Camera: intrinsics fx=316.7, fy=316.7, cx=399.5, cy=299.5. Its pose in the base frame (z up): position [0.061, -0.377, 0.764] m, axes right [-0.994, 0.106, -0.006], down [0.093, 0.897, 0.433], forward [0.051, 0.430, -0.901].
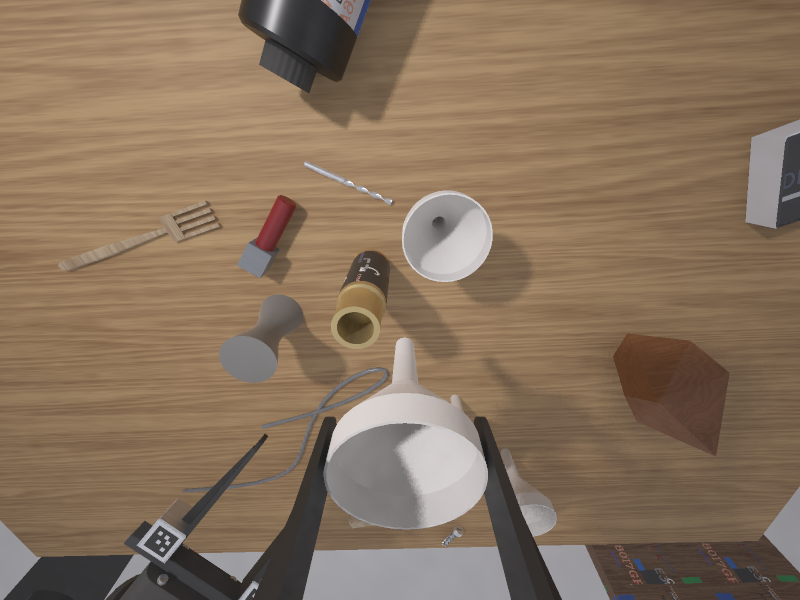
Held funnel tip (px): (404, 345)
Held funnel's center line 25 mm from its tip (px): (405, 380)
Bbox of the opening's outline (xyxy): [336, 312, 374, 344]
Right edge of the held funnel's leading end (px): (413, 346)
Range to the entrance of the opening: 16.1 cm
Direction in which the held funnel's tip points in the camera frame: [0.01, -0.43, 0.90]
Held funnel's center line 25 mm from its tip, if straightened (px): (405, 380)
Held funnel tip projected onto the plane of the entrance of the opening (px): (404, 333)
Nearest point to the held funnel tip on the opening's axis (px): (352, 340)
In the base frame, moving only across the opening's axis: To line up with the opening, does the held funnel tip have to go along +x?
Yes
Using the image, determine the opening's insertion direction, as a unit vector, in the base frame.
[0.00, 0.00, -1.00]
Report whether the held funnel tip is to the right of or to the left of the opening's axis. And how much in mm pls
24.8 mm right
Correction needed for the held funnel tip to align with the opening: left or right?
Left
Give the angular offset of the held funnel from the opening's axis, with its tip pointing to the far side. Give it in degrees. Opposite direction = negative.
0
